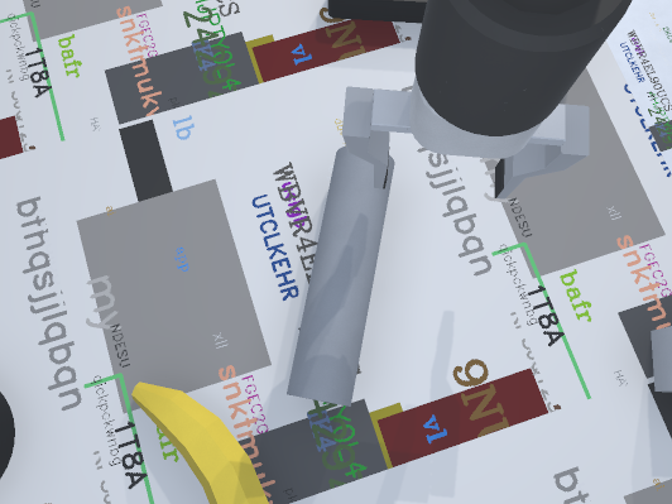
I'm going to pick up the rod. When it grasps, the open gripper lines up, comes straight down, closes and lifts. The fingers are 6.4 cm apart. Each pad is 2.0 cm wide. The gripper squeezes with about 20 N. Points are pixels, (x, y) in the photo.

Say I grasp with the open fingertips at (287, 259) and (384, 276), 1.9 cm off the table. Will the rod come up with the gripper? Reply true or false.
true
